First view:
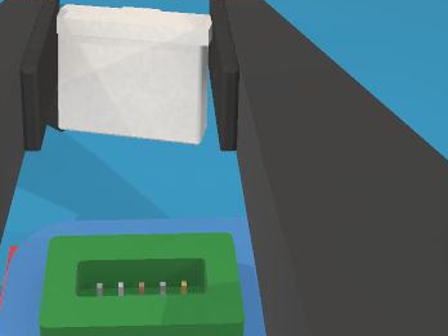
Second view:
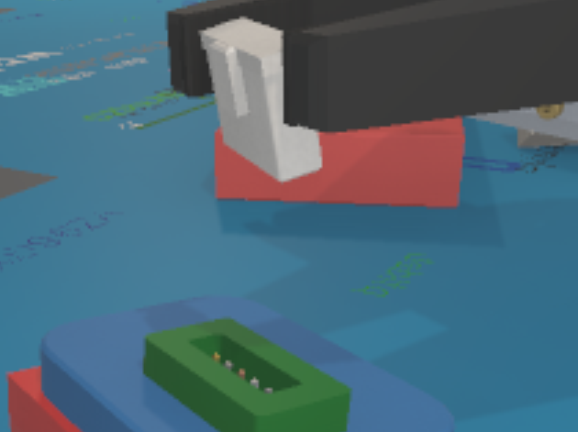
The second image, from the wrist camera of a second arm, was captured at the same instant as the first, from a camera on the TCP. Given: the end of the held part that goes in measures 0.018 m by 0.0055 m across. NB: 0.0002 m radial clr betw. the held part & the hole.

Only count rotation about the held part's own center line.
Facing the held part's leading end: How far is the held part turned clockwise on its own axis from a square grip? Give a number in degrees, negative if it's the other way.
-13

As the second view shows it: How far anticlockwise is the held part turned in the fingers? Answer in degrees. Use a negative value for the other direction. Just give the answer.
-13

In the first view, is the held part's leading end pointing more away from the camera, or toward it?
Away
